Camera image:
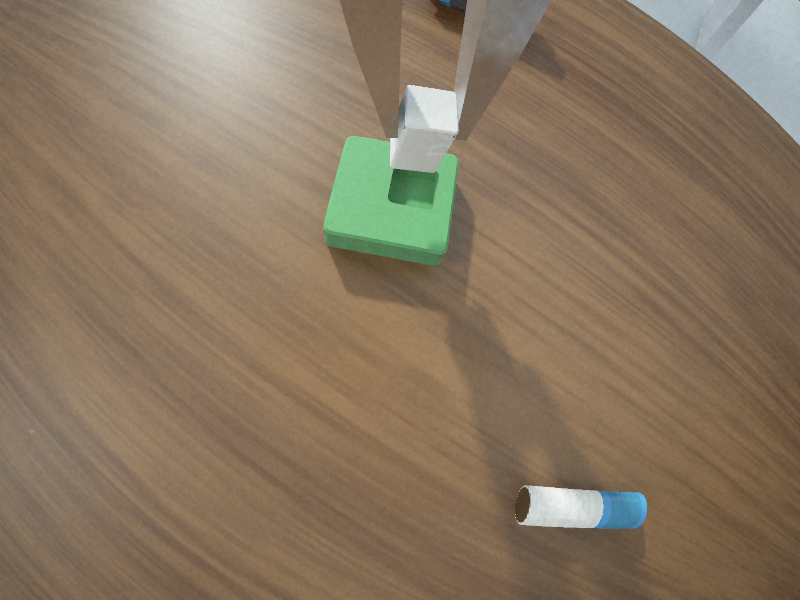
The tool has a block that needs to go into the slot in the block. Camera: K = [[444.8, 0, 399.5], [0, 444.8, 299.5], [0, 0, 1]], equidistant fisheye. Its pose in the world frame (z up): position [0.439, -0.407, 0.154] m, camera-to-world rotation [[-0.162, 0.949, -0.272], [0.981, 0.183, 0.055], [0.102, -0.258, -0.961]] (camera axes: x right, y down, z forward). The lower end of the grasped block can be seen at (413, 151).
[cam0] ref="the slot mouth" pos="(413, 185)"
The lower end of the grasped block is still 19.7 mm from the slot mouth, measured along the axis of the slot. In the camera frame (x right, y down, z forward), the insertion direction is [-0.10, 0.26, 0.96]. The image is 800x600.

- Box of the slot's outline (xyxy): [386, 162, 439, 210]
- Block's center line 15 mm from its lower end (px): (423, 126)
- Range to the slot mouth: 16.5 cm
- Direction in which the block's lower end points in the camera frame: [-0.19, 0.19, 0.96]
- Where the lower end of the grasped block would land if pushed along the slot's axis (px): (406, 180)

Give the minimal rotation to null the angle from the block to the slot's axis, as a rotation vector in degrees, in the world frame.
[6, -3, 0]

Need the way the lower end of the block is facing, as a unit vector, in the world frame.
[-0.05, -0.10, -0.99]

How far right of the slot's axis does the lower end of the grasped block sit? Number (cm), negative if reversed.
-0.32

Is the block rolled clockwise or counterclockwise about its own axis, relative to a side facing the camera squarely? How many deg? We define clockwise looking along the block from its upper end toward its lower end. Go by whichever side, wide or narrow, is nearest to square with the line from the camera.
20° counterclockwise

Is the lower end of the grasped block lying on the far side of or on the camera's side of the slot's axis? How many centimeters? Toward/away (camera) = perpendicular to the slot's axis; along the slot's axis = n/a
0.13 cm to the far side

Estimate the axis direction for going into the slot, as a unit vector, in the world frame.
[0.00, 0.00, -1.00]

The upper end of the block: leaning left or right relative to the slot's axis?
Right

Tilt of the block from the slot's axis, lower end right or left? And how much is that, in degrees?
6° left

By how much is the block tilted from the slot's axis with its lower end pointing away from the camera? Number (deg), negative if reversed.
2

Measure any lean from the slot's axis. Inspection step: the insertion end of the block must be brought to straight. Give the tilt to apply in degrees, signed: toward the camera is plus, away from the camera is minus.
2°

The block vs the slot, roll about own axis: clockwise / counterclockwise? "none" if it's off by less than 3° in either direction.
Counterclockwise

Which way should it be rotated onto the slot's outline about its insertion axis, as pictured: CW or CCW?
CW
